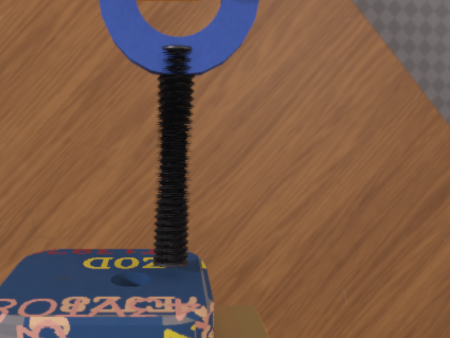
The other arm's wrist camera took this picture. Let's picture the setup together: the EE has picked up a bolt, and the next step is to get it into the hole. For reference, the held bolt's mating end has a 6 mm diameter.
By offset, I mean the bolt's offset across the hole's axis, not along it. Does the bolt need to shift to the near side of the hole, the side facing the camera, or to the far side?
near
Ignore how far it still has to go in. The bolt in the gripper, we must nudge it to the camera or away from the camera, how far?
To the camera, 1.0 mm.
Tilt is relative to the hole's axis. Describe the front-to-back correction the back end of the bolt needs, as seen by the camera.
Leaning toward the camera
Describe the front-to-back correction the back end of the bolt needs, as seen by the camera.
Leaning toward the camera
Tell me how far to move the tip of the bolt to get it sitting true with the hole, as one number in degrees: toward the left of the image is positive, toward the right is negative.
-2°
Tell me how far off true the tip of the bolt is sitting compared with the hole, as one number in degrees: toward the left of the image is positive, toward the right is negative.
2°
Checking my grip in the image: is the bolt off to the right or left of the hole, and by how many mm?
Right, 6.4 mm
